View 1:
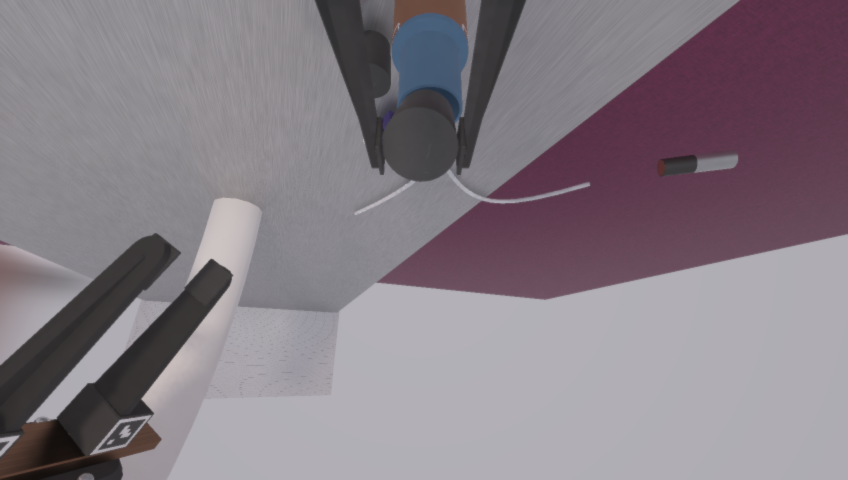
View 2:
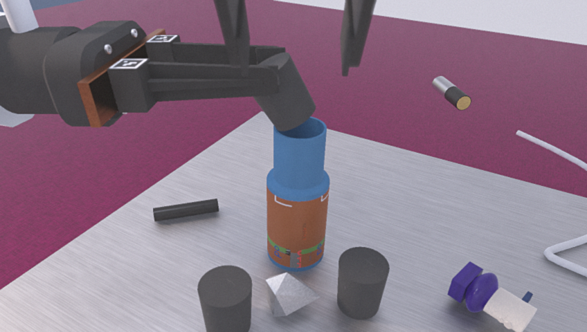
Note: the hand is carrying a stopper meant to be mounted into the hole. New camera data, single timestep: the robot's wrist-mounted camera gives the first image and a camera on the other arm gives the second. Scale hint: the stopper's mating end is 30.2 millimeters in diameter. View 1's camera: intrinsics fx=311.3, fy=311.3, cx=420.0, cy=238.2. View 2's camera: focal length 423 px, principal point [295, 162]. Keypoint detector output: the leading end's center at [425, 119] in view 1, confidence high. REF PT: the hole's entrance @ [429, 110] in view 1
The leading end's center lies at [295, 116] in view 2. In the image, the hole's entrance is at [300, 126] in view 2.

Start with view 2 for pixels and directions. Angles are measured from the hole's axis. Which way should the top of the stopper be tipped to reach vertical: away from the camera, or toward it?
away
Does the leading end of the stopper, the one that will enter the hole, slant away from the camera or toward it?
away
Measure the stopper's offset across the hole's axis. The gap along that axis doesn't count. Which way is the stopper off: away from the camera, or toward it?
toward
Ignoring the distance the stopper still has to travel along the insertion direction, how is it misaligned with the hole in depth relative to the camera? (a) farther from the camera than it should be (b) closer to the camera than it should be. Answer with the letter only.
b
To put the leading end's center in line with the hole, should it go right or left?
right
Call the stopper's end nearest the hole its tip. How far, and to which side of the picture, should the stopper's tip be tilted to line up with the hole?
30° to the left
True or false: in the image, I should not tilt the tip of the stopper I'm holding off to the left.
False
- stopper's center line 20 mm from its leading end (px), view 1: [422, 133]
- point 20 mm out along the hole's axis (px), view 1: [430, 142]
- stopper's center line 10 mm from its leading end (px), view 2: [287, 103]
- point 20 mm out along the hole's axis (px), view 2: [301, 97]
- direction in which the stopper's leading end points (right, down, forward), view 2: [0.48, 0.73, 0.48]
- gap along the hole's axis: 8 mm
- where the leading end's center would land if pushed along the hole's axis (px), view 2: [295, 128]
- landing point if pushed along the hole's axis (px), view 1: [425, 106]
